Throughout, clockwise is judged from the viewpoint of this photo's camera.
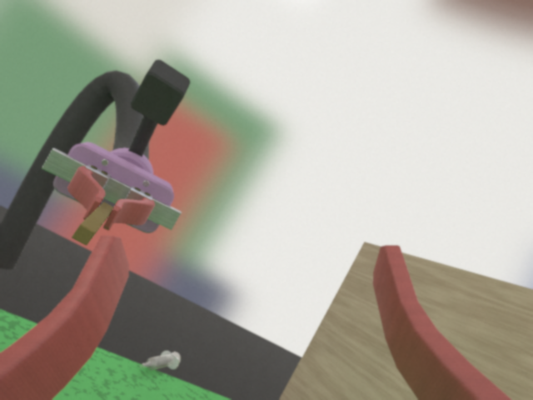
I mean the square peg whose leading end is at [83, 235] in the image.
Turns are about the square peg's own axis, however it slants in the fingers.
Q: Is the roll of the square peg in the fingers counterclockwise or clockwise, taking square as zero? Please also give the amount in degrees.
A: Clockwise, 5°
